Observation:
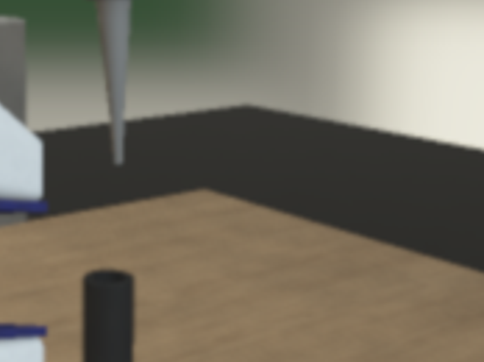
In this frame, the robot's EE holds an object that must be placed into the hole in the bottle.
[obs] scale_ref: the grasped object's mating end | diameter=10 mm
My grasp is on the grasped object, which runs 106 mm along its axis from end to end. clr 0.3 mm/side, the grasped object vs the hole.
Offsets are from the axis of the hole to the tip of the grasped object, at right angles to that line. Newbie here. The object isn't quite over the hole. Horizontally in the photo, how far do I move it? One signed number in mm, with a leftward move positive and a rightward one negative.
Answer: +2 mm
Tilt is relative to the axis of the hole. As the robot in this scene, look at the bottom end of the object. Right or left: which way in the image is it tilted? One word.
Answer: right
